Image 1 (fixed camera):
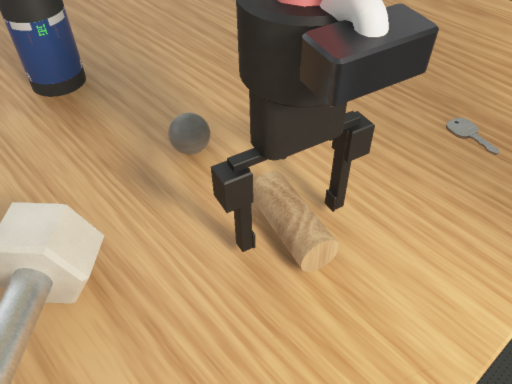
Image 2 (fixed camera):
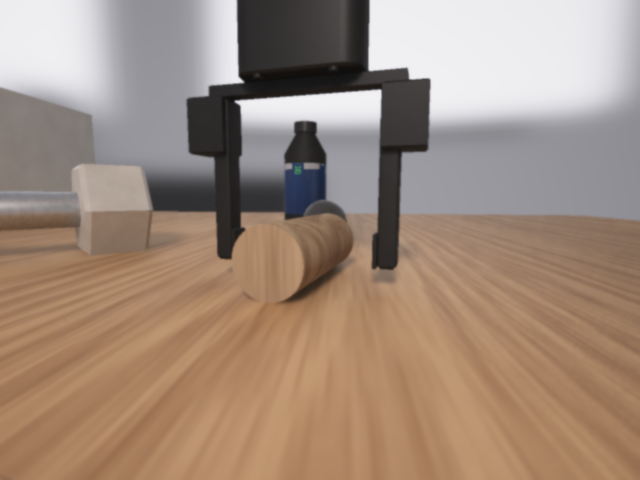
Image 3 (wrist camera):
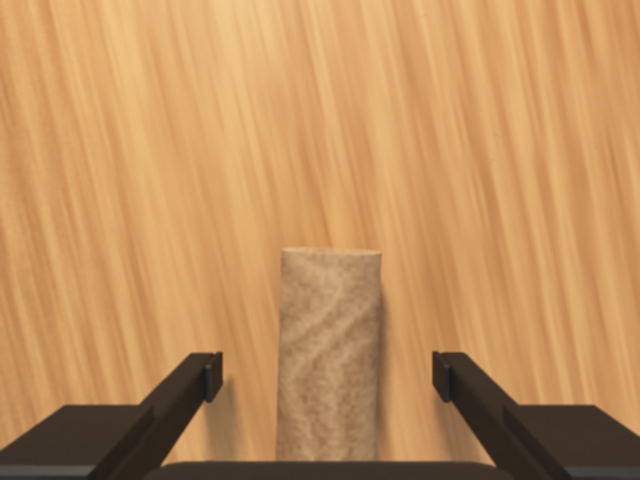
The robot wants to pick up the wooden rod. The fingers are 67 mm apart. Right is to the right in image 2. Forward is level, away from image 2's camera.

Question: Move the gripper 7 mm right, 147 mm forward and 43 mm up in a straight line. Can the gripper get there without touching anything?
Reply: Yes
